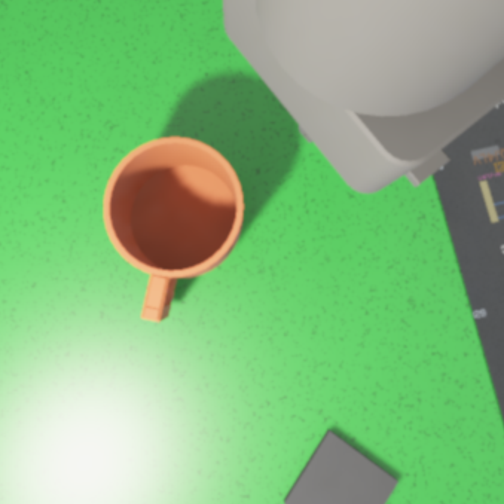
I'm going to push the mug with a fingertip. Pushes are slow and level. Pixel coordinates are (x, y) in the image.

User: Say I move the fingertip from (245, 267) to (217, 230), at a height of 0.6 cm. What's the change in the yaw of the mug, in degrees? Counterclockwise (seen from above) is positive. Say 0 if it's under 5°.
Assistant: 12
